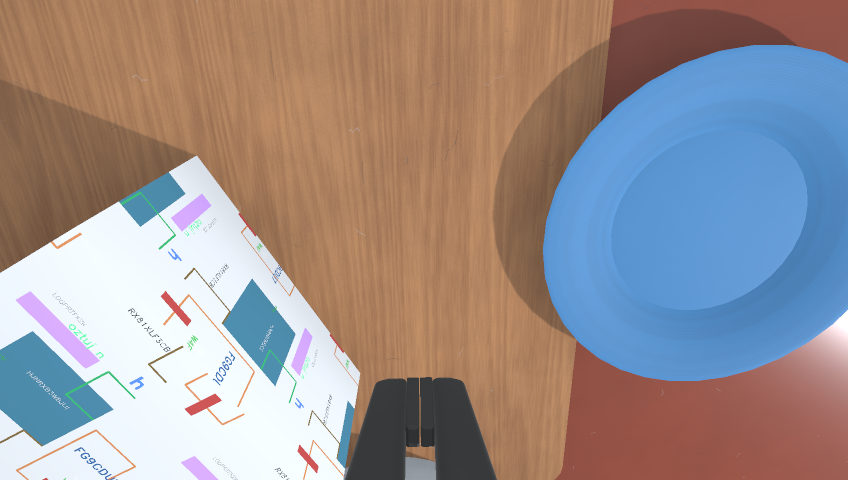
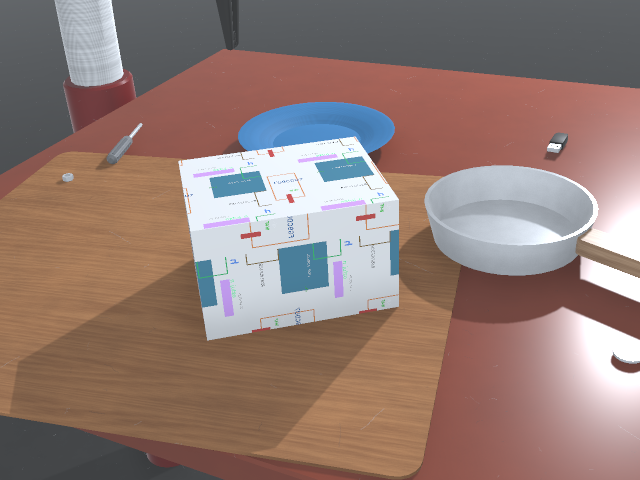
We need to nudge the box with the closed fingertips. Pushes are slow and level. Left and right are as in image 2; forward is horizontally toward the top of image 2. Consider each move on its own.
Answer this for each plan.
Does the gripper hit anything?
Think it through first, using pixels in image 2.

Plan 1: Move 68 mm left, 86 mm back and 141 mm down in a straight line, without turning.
Path of the gripper's tip: [232, 47] to [161, 244]
Height above the table: 151 mm to 10 mm
Nothing is in the way.
Answer: No.

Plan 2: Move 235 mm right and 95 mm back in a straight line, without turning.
Path of the gripper's tip: [232, 47] to [535, 70]
Height above the table: 151 mm to 151 mm
Nothing is in the way.
Answer: No.
